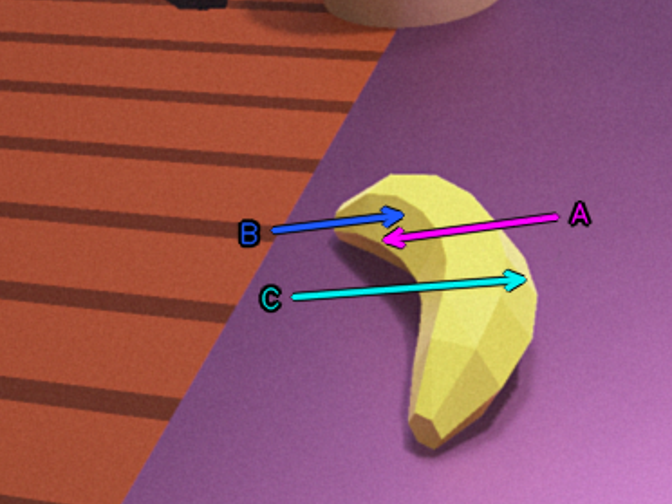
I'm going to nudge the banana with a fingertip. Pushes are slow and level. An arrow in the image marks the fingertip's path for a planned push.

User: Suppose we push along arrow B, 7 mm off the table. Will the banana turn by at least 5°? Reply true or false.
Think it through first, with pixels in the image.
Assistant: The push goes from [274, 230] to [399, 215].
In the image, it goes mostly right.
The center of mass is at [449, 276]. Projected to the push's height, it's at [451, 296].
The push's line passes above the center of mass.
Pushing right, above the center of mass, turns it clockwise.
Answer: true
